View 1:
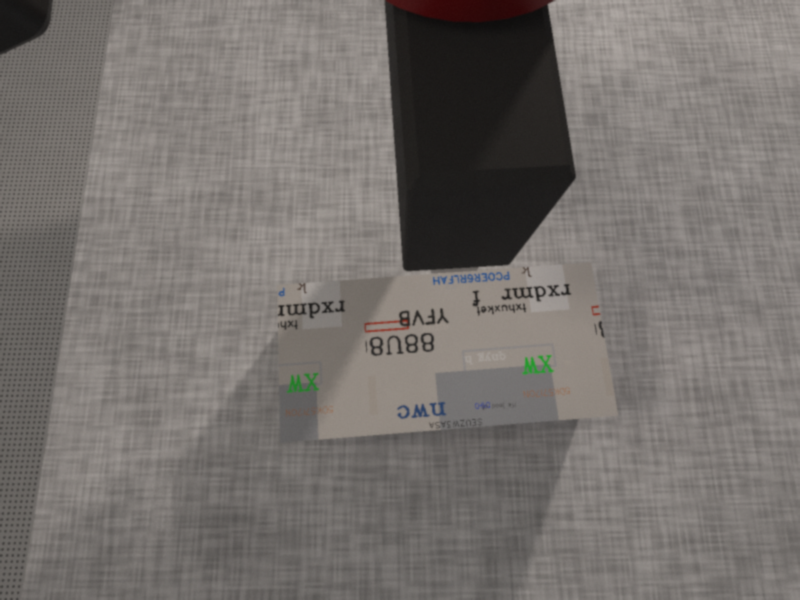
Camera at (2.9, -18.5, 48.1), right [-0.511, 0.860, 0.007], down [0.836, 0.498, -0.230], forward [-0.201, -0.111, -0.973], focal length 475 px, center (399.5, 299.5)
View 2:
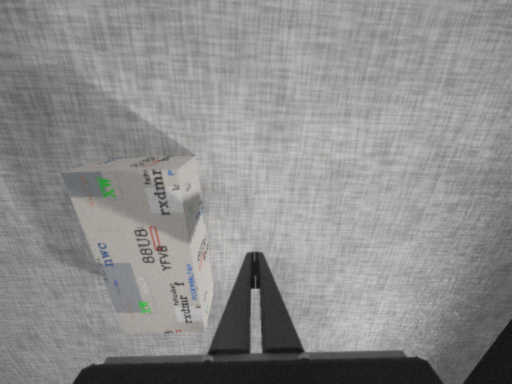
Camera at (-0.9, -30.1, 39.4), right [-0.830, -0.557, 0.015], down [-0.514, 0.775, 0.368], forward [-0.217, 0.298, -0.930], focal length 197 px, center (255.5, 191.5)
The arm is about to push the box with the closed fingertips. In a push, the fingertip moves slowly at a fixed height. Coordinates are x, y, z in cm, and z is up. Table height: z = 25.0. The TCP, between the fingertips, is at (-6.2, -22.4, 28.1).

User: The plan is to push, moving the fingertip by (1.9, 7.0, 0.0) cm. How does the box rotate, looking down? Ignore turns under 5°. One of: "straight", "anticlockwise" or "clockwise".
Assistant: clockwise

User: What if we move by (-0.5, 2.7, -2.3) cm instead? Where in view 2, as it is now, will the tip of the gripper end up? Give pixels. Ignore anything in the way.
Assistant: (242, 260)
